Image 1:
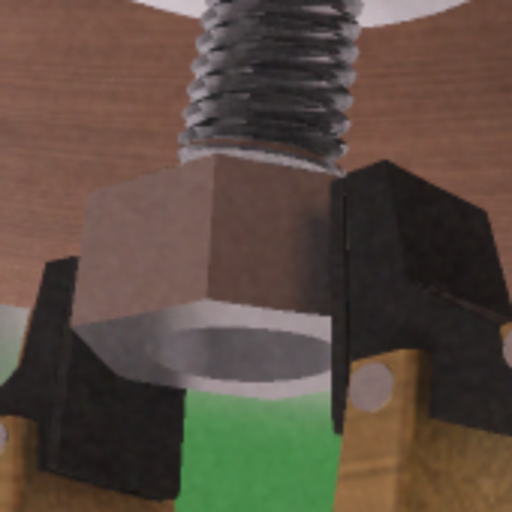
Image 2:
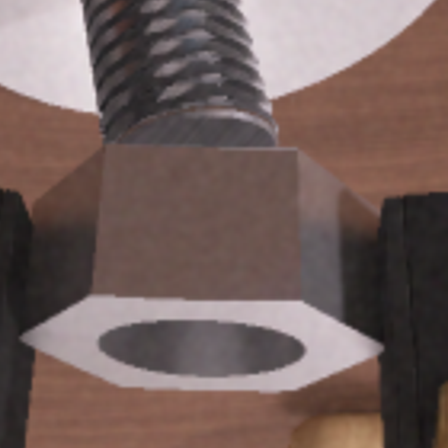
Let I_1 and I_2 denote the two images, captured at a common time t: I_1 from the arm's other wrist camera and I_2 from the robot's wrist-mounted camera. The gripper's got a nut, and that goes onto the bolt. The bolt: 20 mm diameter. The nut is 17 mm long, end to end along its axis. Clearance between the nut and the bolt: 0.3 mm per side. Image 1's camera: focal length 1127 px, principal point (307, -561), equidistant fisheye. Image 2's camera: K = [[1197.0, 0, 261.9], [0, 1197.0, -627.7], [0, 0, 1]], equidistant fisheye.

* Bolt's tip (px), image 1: (258, 172)
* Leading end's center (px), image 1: (249, 222)
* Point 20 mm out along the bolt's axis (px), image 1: (233, 332)
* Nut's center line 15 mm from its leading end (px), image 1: (244, 340)
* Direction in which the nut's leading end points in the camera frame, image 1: [0.00, -0.43, 0.90]
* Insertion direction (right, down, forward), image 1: [0.12, -0.60, 0.79]
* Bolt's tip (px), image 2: (194, 161)
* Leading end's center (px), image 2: (206, 209)
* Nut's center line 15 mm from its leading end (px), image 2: (202, 333)
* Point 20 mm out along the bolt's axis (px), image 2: (231, 313)
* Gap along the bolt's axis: 6.5 mm
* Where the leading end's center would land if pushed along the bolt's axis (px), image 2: (195, 162)
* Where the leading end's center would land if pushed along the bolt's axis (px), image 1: (257, 171)
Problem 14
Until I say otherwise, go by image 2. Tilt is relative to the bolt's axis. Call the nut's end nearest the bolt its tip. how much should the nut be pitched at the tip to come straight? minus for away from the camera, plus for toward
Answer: -4.2°
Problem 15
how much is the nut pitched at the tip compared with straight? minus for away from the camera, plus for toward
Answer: +4.2°
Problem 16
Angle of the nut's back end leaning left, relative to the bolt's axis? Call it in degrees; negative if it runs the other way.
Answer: 12.9
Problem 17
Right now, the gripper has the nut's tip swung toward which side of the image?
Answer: Right
